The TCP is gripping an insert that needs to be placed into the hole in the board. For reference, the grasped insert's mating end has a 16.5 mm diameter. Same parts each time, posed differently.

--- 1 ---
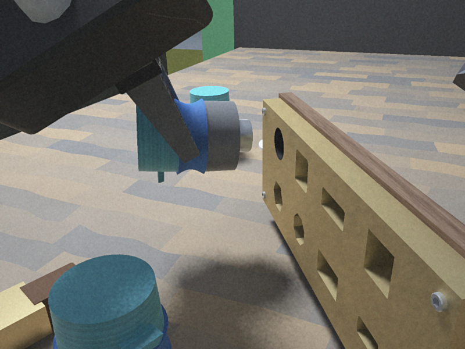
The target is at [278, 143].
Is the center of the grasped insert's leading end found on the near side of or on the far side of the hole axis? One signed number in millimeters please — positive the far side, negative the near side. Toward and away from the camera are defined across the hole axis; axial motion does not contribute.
1.2
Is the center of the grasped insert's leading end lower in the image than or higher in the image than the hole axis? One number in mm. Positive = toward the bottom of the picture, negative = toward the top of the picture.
-5.7
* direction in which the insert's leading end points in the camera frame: [0.98, -0.04, 0.21]

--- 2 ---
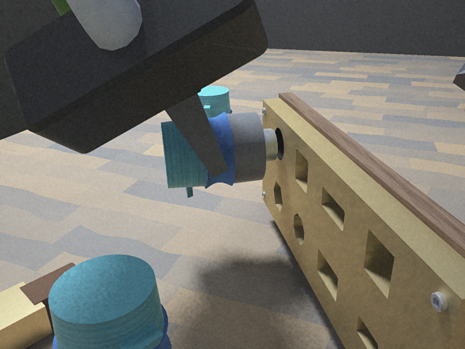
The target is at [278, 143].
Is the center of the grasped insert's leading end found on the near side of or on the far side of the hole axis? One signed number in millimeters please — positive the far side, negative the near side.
0.0
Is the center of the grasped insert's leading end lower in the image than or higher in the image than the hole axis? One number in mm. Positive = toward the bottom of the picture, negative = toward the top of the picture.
0.0
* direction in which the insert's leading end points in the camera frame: [0.98, -0.11, 0.16]

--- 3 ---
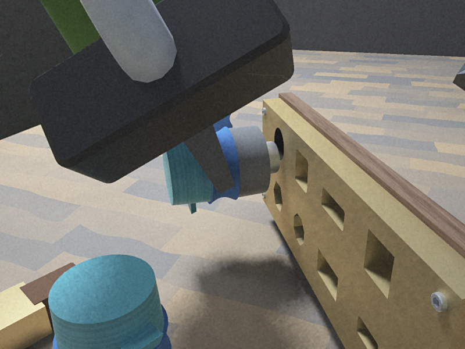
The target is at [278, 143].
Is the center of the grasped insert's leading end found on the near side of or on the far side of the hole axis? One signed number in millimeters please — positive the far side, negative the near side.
1.3
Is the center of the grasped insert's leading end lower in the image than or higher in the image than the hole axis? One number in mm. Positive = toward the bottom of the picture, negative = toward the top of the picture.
6.4
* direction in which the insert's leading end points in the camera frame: [0.96, -0.15, 0.23]

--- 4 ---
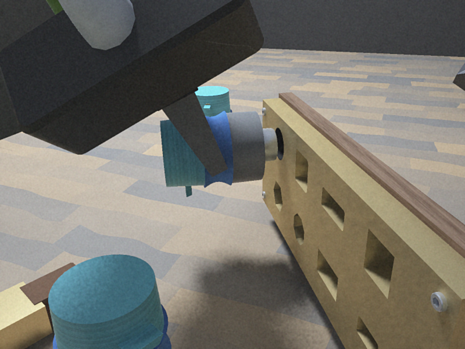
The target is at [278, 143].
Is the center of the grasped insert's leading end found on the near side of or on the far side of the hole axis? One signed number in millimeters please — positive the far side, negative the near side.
-2.2
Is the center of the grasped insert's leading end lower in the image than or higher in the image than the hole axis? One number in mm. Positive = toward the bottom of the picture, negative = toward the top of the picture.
-0.1
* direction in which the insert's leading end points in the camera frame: [0.99, -0.10, 0.13]

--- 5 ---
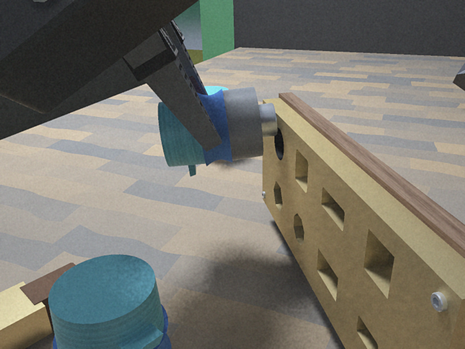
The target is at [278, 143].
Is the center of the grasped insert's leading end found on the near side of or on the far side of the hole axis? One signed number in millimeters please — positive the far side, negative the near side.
-3.6
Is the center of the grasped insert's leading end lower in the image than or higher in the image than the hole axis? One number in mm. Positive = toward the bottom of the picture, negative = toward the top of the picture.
-12.6
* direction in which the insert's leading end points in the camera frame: [0.99, -0.14, 0.01]

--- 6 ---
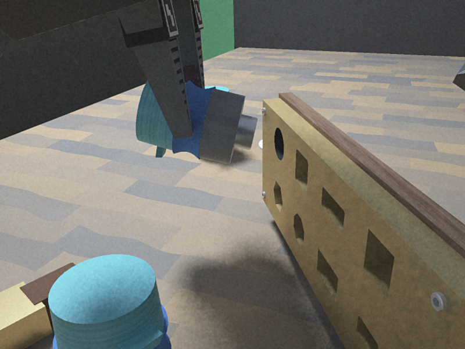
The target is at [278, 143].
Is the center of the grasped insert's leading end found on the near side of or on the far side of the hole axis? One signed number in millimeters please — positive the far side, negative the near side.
-3.0
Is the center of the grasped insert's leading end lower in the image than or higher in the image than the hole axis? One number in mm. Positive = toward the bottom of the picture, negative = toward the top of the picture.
-6.1
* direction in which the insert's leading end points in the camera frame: [0.97, 0.23, -0.01]

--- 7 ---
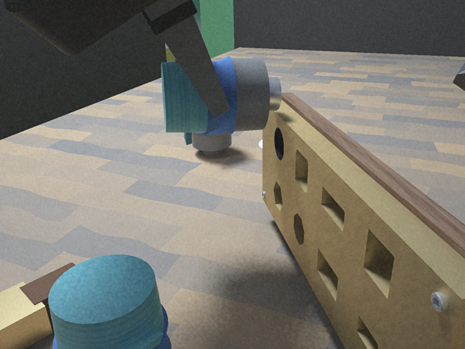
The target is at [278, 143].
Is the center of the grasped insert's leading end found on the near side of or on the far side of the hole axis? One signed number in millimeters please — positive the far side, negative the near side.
-4.8
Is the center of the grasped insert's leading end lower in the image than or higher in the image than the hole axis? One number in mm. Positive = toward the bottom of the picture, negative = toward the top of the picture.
-25.0
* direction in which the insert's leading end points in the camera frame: [0.98, -0.07, 0.18]

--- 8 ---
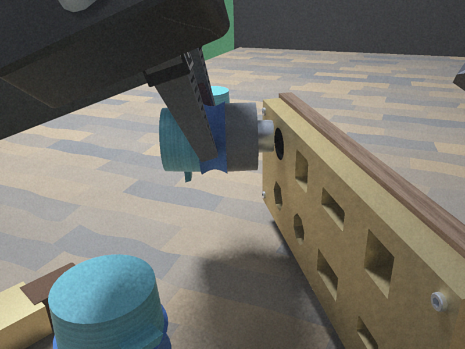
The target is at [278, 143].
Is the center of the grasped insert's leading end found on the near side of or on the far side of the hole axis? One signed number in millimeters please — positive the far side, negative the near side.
0.5
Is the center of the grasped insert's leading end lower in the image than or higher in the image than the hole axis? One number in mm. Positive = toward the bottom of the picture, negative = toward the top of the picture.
-4.3
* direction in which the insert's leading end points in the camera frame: [1.00, -0.04, 0.00]
